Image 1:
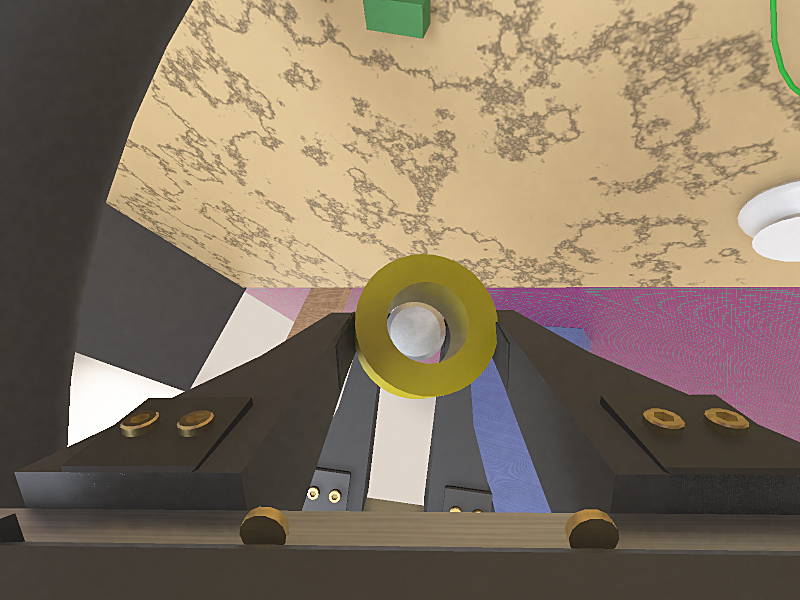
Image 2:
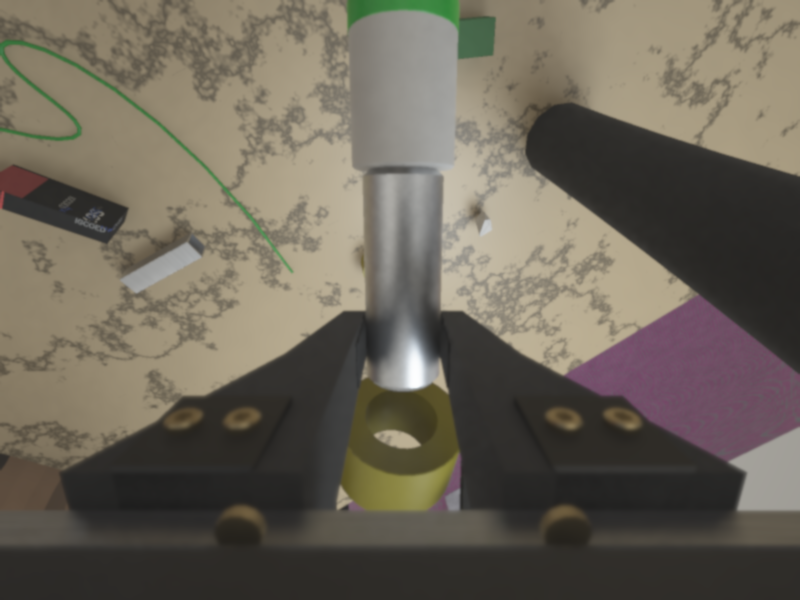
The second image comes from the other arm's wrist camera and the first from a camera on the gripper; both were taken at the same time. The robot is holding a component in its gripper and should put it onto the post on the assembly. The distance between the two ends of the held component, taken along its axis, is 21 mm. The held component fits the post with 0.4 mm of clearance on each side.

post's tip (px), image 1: (415,331)
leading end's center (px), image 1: (416,335)
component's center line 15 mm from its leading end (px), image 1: (424,326)
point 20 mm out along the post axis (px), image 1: (414,338)
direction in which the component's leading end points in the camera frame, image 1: [-0.13, 0.29, 0.95]
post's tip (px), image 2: (403,377)
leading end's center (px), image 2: (401,416)
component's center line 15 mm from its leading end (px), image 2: (395,446)
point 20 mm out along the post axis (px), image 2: (403,434)
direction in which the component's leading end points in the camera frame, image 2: [0.14, -0.84, -0.52]
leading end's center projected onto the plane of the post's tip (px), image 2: (401,376)
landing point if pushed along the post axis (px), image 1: (416,331)

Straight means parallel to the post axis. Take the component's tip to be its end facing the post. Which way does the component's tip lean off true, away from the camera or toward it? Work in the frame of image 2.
Toward

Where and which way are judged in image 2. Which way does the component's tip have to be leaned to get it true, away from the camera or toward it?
Away

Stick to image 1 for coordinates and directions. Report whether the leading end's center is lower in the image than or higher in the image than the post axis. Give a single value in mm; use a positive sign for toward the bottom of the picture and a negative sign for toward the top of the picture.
0.0

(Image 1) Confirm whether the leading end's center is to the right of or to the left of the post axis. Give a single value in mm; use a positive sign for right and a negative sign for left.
0.4
